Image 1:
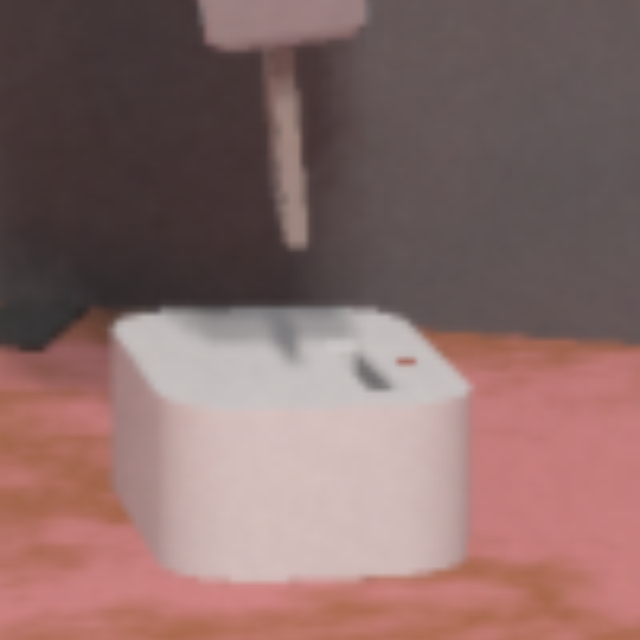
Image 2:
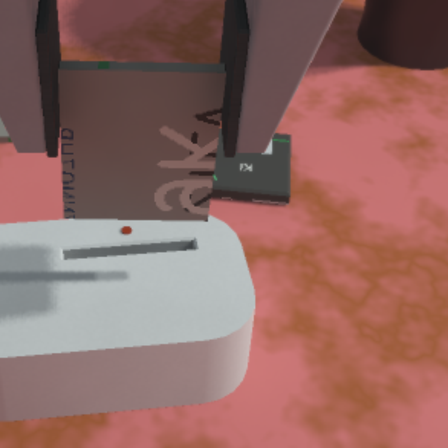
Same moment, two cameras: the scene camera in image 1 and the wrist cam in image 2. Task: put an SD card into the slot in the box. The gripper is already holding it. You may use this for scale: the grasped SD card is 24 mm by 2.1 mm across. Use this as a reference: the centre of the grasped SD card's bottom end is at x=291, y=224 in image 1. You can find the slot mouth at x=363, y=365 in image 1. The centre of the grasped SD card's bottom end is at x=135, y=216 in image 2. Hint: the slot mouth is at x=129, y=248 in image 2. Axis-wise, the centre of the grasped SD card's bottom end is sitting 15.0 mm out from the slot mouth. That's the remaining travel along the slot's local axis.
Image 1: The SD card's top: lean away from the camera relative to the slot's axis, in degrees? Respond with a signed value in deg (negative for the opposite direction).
-2

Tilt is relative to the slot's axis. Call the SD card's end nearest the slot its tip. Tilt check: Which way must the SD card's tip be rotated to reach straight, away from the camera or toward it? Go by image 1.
The tip must be rotated 2° toward the camera.

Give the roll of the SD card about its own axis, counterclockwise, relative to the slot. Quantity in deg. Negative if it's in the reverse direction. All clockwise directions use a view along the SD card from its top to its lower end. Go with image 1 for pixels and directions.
-6

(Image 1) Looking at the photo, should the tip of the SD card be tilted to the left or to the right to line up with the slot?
To the left.

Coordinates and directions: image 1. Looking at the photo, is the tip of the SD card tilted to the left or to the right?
To the right.

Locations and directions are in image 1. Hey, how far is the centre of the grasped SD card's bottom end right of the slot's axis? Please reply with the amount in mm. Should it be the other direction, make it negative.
-7.6

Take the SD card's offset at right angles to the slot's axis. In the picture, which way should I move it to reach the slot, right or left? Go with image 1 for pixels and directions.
right

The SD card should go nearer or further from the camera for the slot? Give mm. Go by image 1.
Further, 1.6 mm.

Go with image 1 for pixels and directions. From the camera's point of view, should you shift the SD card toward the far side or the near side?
The far side
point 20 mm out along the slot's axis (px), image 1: x=365, y=175
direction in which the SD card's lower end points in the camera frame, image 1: [0.06, 0.98, 0.19]
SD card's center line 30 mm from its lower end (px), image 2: x=141, y=76
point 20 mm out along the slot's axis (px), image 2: x=129, y=164
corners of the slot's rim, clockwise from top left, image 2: x=62, y=248, x=193, y=238, x=195, y=247, x=63, y=257
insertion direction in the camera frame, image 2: [0.00, 0.77, 0.63]
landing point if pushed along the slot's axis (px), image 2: x=135, y=278
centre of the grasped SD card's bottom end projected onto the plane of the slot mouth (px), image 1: x=289, y=368

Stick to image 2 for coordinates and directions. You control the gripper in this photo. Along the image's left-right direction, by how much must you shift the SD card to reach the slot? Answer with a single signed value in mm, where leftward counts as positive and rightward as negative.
+1.1 mm
